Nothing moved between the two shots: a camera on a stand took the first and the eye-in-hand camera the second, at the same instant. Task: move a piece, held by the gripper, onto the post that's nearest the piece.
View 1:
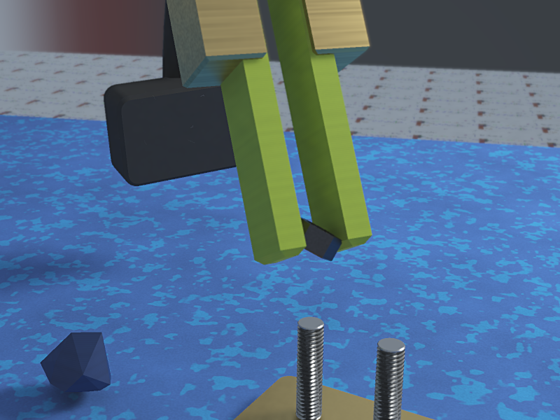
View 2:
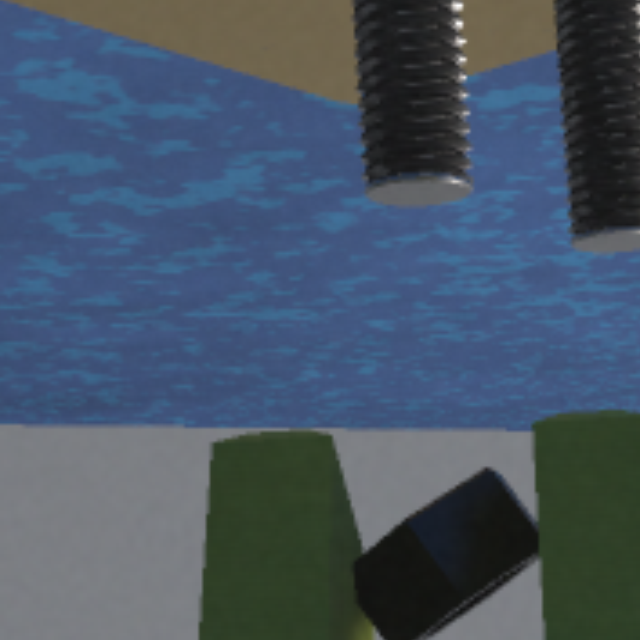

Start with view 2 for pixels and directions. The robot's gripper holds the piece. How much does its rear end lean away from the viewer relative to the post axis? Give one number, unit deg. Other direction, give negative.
-4

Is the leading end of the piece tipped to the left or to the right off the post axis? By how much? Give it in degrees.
left, 32°
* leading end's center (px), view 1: (308, 249)
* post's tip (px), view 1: (310, 322)
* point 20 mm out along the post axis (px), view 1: (312, 259)
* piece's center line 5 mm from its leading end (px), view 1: (317, 233)
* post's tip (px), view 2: (418, 193)
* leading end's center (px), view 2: (420, 522)
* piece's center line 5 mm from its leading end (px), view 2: (462, 579)
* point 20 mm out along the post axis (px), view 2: (436, 473)
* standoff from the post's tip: 23.3 mm
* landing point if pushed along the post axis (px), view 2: (400, 196)
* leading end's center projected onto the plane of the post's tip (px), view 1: (307, 323)

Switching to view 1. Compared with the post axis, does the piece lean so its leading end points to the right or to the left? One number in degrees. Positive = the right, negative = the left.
-28

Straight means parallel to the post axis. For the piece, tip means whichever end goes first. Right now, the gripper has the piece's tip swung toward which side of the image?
Left
